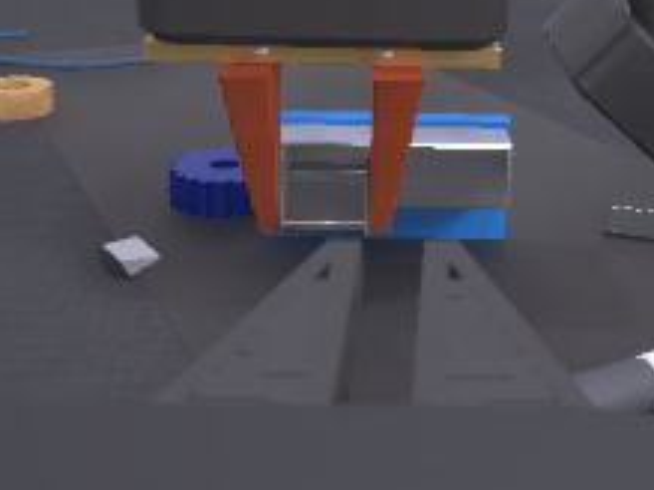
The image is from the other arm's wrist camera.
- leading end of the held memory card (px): [327, 184]
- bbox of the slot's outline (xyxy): [291, 161, 366, 172]
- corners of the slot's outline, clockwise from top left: [291, 161], [366, 162], [366, 172], [291, 171]
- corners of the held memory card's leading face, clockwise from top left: [289, 180], [365, 181], [365, 187], [289, 186]
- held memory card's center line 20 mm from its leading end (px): [324, 213]
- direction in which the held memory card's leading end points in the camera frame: [-0.04, -0.42, 0.91]

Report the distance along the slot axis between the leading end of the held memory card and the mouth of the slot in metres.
Hard to tell at this size: roughly 0.0000 to 0.0310 m. A closer look would help.
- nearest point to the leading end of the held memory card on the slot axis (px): [326, 184]
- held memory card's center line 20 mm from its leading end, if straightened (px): [324, 206]
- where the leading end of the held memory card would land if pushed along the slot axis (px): [329, 166]

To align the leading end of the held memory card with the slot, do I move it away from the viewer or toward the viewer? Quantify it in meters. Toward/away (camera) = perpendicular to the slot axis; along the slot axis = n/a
0.0001 m away

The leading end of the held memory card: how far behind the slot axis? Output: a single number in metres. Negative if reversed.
-0.0001

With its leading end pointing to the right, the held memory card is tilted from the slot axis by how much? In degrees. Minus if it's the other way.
-1

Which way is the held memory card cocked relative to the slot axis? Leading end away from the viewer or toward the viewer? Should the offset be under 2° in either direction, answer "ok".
toward

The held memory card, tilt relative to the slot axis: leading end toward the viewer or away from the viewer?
toward

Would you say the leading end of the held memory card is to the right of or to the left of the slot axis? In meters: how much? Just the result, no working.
0.0003 m right
